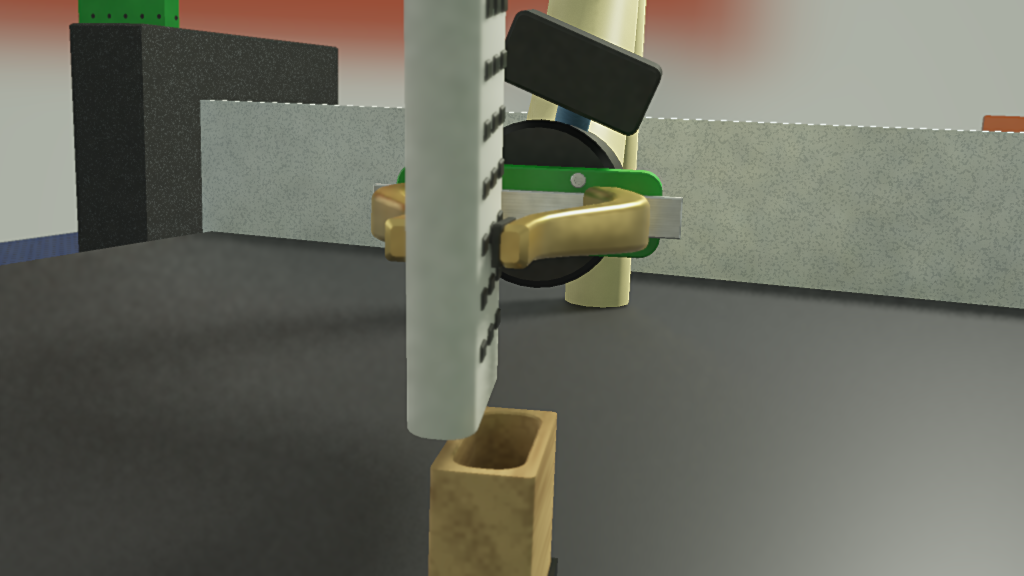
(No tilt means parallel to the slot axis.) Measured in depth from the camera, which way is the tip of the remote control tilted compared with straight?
Away from the camera
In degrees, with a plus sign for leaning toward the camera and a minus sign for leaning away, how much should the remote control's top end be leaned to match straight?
-8°
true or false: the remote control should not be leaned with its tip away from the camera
true
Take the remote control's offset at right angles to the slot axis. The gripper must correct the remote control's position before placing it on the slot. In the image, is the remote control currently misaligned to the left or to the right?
To the left
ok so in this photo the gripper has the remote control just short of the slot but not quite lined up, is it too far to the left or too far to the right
too far to the left
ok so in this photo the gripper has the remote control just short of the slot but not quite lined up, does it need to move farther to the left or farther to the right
farther to the right
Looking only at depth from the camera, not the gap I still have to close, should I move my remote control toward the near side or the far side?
Toward the far side.
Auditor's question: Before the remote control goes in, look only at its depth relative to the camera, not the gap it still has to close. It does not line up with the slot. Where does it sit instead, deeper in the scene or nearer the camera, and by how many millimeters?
Nearer the camera, 5 mm
